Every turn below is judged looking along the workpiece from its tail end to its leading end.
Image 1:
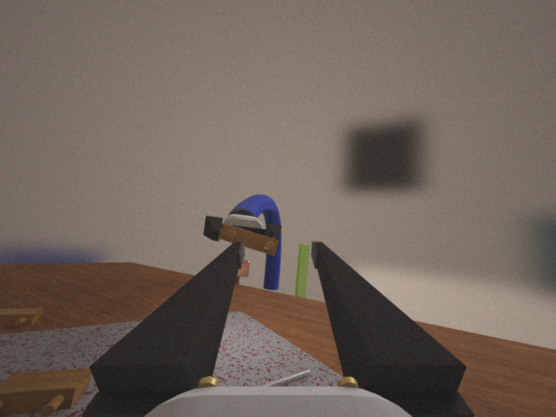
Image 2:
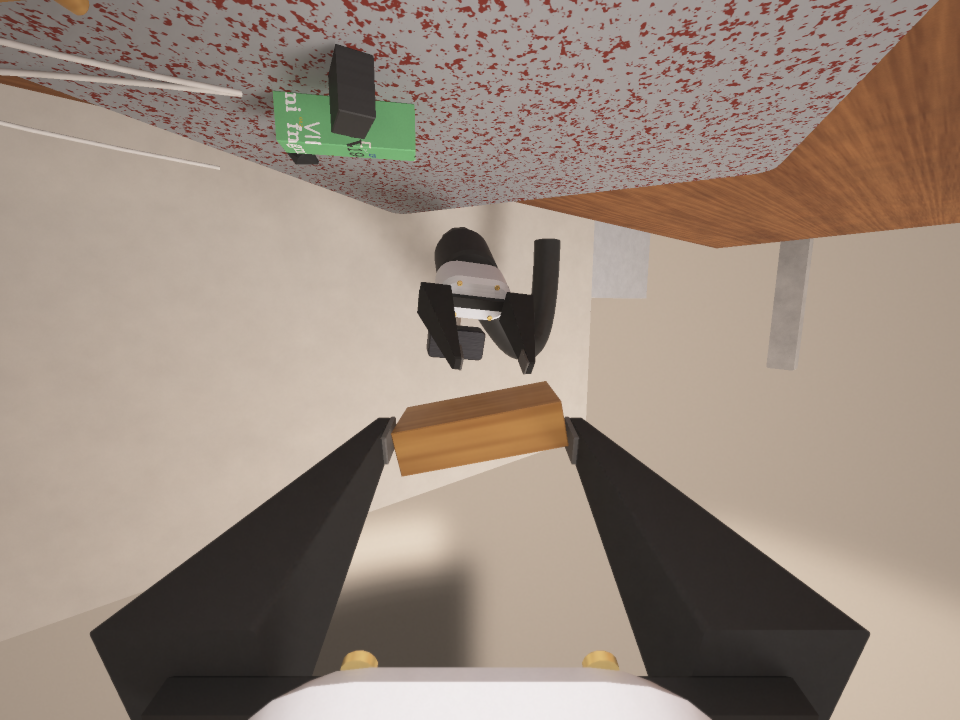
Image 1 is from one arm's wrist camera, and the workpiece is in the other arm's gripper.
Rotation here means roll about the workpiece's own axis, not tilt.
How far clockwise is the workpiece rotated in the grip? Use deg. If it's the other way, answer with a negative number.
-11.1
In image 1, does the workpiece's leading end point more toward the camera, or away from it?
Toward
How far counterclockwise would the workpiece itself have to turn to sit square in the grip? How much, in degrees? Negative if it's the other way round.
-11.1
